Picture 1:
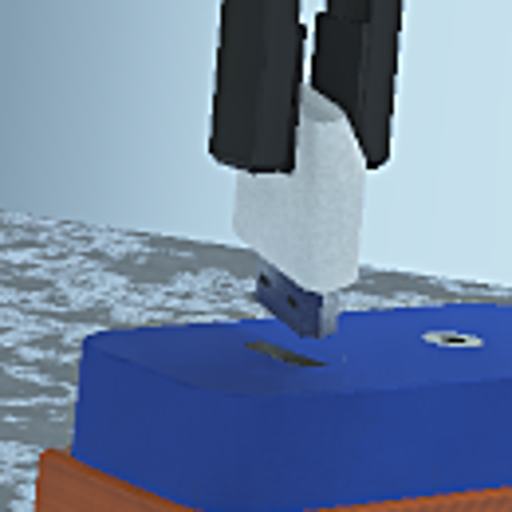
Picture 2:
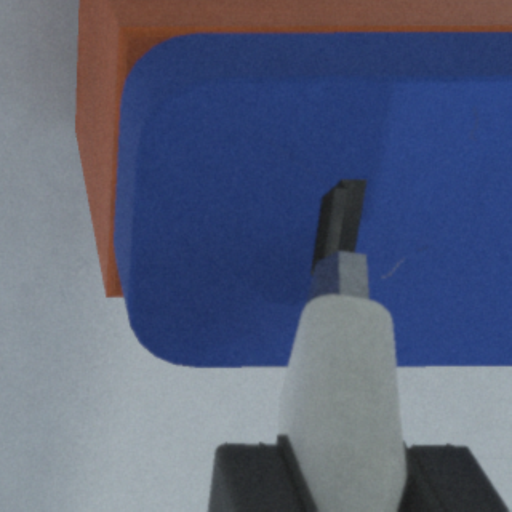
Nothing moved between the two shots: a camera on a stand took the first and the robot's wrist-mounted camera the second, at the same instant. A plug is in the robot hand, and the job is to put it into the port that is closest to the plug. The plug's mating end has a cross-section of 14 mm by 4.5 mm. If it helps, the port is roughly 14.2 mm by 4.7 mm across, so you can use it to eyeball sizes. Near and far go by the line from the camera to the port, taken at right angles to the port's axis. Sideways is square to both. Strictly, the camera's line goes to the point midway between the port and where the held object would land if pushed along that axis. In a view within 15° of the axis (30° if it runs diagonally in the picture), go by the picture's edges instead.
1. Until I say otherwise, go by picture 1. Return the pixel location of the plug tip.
(290, 314)

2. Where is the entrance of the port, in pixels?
(282, 354)

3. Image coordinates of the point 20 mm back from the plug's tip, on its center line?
(299, 181)

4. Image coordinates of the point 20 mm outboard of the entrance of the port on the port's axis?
(296, 205)

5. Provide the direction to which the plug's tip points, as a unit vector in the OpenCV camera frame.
[-0.08, 0.89, 0.46]

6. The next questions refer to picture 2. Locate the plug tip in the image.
(330, 295)

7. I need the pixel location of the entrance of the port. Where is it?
(336, 236)

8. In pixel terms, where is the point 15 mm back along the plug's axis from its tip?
(333, 410)

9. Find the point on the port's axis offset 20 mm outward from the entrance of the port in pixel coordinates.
(406, 343)

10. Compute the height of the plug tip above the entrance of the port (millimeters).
6.4 mm

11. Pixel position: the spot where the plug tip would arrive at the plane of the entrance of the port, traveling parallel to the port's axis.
(312, 264)

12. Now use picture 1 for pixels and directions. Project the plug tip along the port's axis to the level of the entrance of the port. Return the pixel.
(285, 362)

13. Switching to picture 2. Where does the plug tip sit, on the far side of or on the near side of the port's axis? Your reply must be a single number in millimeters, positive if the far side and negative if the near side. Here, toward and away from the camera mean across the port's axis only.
1.8

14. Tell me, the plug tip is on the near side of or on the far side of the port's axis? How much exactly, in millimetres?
far side, 1.8 mm

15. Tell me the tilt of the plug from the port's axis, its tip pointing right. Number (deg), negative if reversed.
20

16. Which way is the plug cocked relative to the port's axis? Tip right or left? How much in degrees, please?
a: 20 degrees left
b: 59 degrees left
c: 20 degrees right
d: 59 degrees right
c

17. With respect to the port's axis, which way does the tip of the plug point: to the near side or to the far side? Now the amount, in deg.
near side, 5 degrees

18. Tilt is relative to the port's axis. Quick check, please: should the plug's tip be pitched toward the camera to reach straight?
No

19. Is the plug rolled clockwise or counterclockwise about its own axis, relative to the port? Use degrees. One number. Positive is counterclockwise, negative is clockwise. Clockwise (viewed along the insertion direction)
-1

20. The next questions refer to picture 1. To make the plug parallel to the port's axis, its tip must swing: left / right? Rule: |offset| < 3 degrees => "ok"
ok
